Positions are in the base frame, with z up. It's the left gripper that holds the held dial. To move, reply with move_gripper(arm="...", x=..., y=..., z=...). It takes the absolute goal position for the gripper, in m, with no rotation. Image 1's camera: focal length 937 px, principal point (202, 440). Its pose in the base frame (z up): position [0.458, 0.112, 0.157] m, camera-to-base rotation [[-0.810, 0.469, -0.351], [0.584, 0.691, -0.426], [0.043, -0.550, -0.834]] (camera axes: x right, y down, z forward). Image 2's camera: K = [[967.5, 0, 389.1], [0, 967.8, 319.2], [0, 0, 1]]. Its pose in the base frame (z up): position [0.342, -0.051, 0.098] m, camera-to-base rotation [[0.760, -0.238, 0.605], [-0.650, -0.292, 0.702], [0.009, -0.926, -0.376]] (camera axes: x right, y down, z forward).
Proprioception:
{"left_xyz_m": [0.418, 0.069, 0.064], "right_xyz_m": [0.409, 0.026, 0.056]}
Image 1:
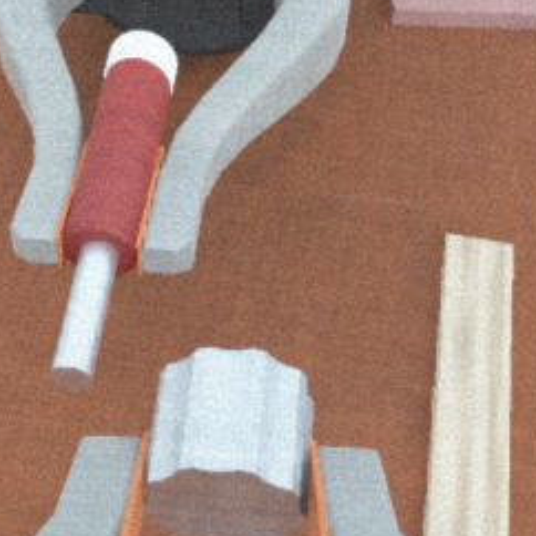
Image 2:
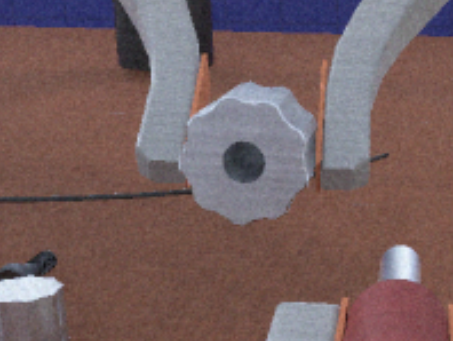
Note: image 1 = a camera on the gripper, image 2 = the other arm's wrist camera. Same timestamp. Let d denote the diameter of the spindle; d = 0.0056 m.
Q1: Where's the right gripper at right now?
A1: [0.409, 0.026, 0.056]

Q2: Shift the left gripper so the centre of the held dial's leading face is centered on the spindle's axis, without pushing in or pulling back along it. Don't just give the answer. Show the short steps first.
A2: Now at [0.418, 0.069, 0.064]
Move by [0.016, -0.015, -0.012]
x: 0.418 + 0.016 = 0.434
y: 0.069 - 0.015 = 0.054
z: 0.064 - 0.012 = 0.052
=> move_gripper(arm="left", x=0.434, y=0.054, z=0.052)
